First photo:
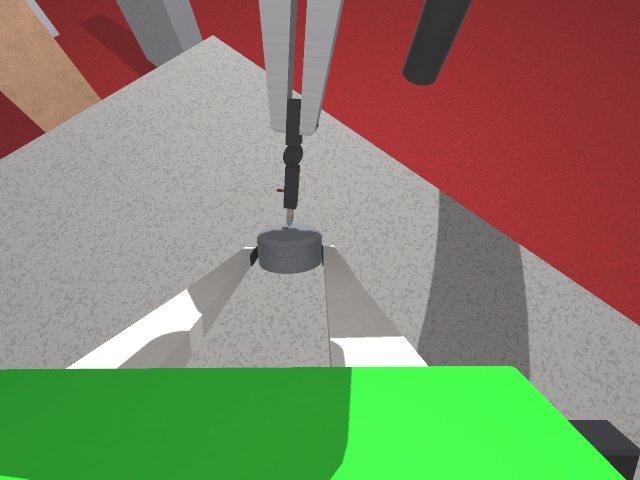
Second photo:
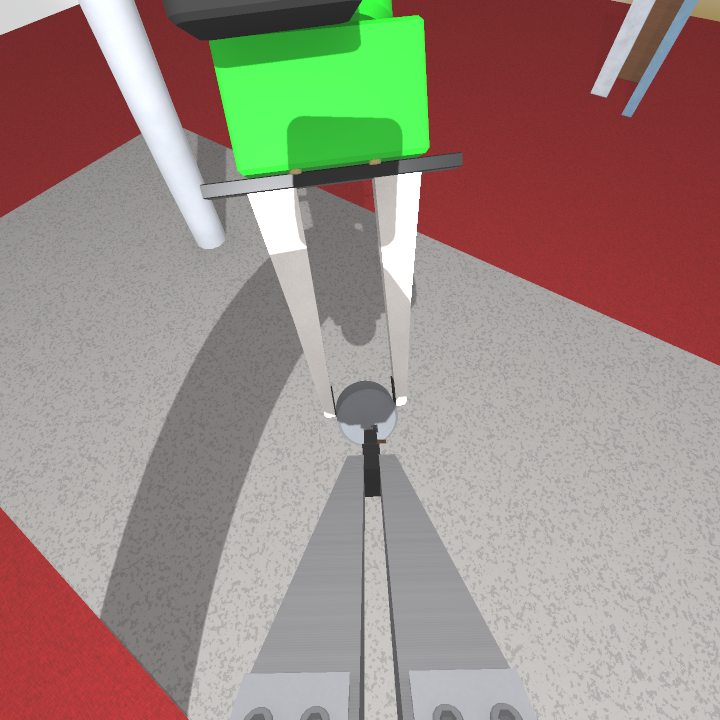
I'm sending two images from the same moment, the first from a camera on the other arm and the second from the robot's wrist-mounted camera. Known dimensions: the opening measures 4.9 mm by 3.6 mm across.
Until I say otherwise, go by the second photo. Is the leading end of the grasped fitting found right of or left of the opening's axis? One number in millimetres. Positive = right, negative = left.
-2.4
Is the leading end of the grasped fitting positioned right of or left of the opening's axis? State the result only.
left
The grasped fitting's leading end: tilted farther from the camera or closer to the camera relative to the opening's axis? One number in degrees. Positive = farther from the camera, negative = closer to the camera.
9
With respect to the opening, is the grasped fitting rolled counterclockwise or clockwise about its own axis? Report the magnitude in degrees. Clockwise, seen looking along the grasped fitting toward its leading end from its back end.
Can't tell exactly from this view: probably between 36° clockwise and 2° clockwise. A closer look or another angle would help.
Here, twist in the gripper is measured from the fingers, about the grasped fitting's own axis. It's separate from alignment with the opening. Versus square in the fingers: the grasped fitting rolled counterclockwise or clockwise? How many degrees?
Unclear from this view: probably between 18° clockwise and 16° counterclockwise. I'd look again from closer, or from another side.
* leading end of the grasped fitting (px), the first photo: (289, 225)
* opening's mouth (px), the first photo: (285, 228)
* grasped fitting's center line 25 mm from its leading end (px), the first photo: (291, 181)
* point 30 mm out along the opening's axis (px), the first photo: (282, 173)
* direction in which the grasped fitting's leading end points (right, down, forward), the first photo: [-0.08, 0.89, 0.46]
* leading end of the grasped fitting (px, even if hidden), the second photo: (370, 429)
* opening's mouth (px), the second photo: (374, 428)
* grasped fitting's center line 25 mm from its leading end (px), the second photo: (370, 445)
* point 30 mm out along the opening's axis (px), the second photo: (383, 455)
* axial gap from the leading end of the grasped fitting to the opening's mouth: 1.9 mm
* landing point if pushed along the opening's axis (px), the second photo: (369, 427)
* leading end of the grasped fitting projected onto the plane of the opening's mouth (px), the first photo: (289, 228)
